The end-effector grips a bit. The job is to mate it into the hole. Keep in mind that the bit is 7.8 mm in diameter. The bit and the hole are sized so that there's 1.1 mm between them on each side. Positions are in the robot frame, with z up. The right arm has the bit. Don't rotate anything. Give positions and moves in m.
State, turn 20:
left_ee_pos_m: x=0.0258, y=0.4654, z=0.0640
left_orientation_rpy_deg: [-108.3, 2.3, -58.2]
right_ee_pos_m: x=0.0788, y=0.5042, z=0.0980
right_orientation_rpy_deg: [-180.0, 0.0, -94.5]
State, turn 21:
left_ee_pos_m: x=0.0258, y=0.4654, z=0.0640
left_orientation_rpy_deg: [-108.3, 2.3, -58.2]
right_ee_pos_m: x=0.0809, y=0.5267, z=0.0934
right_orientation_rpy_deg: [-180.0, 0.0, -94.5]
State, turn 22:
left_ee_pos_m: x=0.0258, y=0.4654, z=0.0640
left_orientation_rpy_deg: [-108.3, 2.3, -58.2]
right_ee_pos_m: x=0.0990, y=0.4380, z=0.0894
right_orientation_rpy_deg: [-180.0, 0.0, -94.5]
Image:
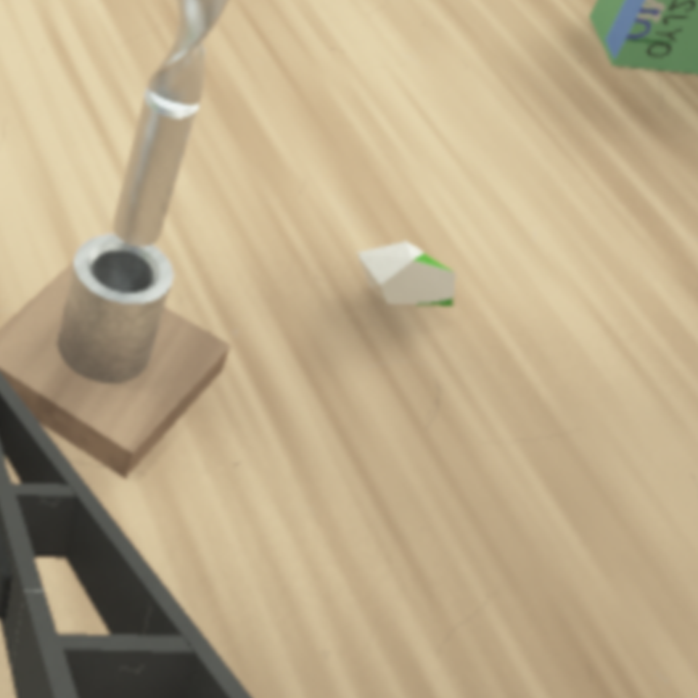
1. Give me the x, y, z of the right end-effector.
x=0.0990, y=0.4380, z=0.0894
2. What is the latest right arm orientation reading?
[-180.0, 0.0, -94.5]
